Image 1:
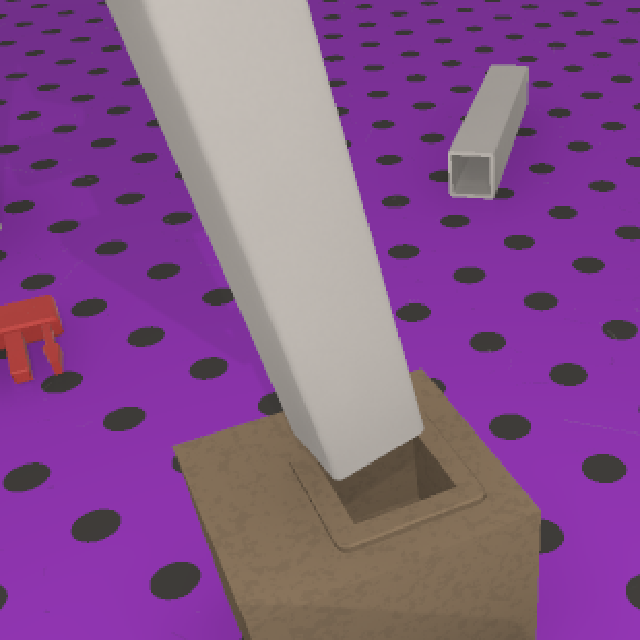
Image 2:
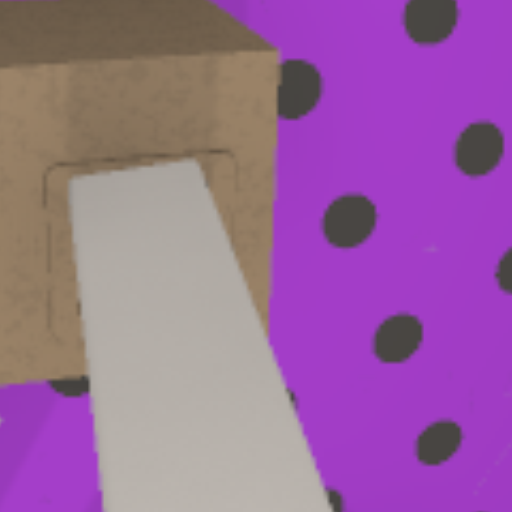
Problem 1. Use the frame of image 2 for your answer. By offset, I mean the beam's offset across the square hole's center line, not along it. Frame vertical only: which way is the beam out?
Toward the top
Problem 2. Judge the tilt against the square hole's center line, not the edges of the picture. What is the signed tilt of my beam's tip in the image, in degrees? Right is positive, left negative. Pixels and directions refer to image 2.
8°
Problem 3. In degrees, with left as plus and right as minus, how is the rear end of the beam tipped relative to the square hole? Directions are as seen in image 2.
+8°
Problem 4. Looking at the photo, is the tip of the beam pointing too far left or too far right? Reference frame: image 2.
It's pointing too far right.
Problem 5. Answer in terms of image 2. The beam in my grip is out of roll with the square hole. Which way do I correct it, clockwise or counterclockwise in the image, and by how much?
Clockwise, by 7°.
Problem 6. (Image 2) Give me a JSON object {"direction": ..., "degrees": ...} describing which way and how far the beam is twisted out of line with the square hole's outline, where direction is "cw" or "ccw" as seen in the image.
{"direction": "ccw", "degrees": 7}
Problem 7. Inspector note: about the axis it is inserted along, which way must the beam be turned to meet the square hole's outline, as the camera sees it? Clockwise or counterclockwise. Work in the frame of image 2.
clockwise
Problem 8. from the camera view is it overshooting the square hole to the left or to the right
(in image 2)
to the left
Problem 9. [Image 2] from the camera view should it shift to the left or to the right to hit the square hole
to the right
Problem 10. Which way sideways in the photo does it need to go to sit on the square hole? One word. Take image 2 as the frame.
right
